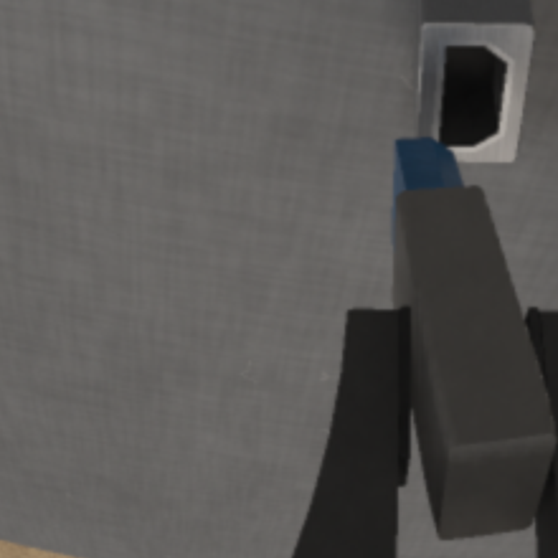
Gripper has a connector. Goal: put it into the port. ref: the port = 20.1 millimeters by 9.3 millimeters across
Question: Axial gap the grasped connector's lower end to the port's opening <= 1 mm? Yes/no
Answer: no

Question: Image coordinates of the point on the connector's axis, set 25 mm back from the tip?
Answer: [451, 312]

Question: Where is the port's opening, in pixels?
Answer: [472, 98]

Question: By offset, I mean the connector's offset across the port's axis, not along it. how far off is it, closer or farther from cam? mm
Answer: farther, 8 mm

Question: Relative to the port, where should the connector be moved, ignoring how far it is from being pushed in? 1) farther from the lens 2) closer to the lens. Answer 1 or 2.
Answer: 2

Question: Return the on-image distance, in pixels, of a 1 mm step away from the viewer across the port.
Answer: 5.0

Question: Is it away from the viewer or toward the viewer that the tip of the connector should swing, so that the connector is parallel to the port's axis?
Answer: toward

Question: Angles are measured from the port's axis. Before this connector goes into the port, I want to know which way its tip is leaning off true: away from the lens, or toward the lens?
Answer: Away from the lens

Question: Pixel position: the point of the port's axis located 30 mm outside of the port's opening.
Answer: [485, 251]

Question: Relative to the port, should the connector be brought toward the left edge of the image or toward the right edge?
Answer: It should be brought toward the right edge.

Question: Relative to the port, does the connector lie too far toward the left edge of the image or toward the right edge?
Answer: It lies too far toward the left edge.

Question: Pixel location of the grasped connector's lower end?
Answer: [421, 188]

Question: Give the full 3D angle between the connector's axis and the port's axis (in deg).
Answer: 10
